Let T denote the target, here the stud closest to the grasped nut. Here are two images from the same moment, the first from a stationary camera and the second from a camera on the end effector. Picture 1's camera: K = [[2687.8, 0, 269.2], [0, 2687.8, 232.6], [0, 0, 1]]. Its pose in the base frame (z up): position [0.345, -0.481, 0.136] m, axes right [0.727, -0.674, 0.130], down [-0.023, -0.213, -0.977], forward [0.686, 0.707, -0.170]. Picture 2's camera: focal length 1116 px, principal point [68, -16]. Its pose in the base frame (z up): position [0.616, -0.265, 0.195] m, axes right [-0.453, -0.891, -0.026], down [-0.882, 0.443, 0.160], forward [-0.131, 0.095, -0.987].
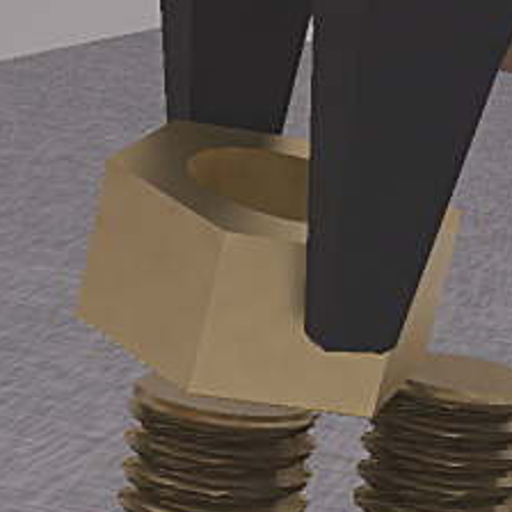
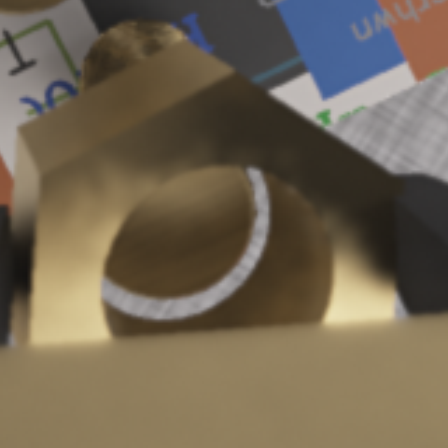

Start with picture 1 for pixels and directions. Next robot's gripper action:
Swing the grasped nut's rear end 6° to the left and 9° away from the viewer, pivoting on its leading end. Move the grasped nut 2.2 mm to the left. Then push it straight on.
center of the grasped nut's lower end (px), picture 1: [251, 340]
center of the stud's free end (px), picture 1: [226, 392]
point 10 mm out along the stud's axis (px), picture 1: [237, 312]
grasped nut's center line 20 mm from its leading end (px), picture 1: [287, 189]
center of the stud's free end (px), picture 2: [165, 217]
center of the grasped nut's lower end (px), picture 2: [170, 220]
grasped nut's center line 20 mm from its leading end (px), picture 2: [218, 282]
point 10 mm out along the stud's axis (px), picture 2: [170, 248]
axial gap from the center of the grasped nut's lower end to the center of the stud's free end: 6.7 mm
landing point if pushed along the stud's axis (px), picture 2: [166, 200]
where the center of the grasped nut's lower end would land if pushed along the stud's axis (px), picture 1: [244, 393]
